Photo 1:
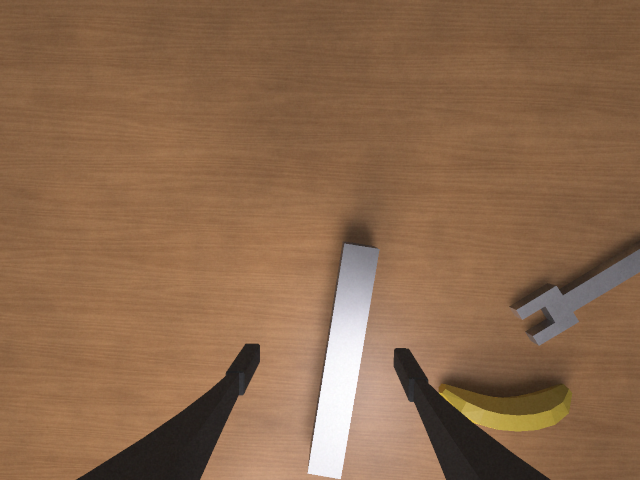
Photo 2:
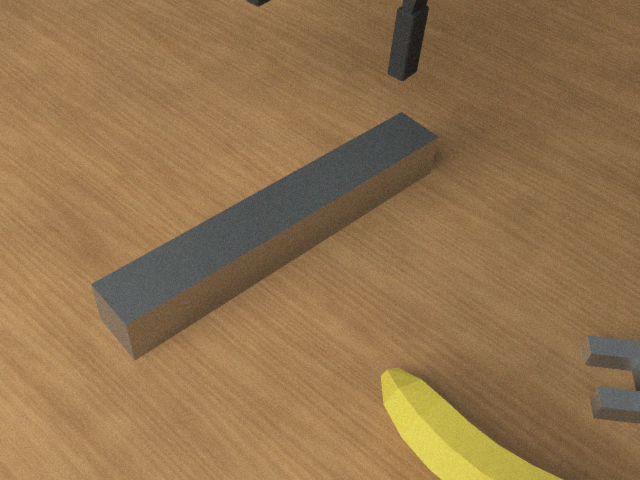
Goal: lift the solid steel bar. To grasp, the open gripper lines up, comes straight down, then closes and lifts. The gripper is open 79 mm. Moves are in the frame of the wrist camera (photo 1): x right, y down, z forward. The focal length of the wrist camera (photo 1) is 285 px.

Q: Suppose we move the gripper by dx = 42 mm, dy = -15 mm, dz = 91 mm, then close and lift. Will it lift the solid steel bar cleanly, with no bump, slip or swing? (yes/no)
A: no

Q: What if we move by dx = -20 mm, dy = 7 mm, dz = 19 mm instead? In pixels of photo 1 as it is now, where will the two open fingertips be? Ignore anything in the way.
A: (235, 352) and (355, 356)

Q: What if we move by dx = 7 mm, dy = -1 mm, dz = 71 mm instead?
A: (285, 318) and (379, 321)
